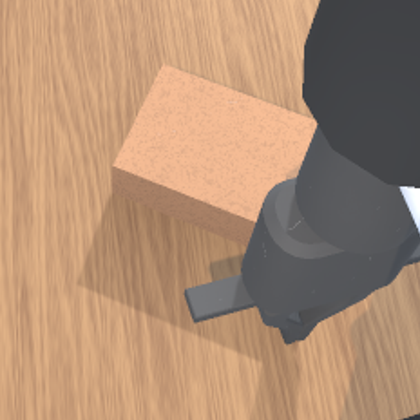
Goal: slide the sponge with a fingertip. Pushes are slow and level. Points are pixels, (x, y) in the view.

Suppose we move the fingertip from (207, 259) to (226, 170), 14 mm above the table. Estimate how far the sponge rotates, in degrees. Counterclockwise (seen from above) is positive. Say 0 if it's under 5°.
0
